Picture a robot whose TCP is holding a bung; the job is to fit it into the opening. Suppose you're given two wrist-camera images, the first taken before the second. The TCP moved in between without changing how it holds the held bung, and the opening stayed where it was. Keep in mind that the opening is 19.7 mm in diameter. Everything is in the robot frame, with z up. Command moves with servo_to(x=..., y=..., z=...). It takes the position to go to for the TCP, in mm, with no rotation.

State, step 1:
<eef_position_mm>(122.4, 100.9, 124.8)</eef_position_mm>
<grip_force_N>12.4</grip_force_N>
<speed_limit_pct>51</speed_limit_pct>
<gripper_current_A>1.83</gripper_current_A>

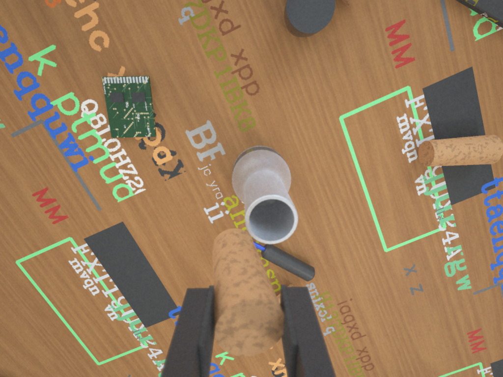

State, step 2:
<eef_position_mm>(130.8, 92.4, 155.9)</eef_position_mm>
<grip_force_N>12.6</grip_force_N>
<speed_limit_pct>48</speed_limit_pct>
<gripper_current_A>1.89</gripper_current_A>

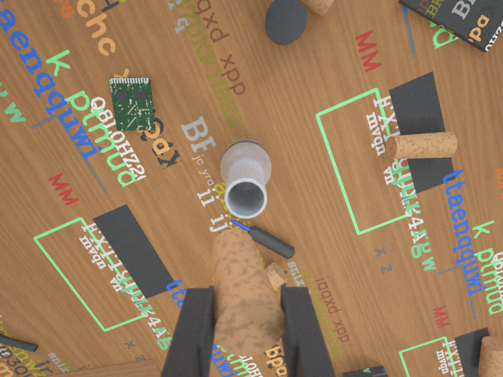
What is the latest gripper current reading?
1.89 A
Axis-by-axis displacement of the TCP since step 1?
(8.4, -8.5, 31.1)
